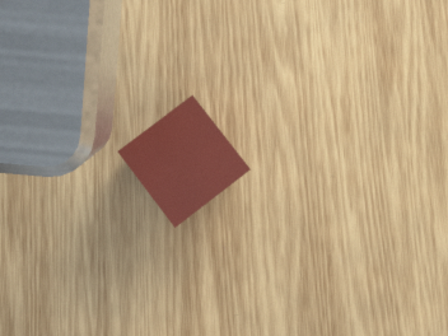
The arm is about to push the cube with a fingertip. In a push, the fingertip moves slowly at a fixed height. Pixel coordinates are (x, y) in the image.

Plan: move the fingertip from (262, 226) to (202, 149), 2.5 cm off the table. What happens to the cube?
It slides, and turns counterclockwise by about 30° (seen from above).
